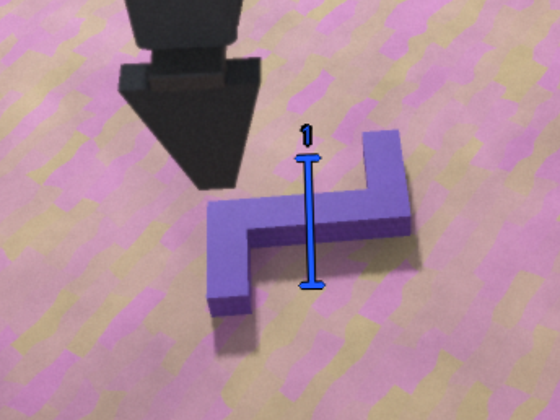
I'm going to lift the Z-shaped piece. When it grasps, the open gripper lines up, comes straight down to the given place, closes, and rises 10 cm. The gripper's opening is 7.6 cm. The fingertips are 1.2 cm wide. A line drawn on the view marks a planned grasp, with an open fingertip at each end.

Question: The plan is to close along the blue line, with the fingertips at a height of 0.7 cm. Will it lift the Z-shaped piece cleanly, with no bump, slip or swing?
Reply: Yes
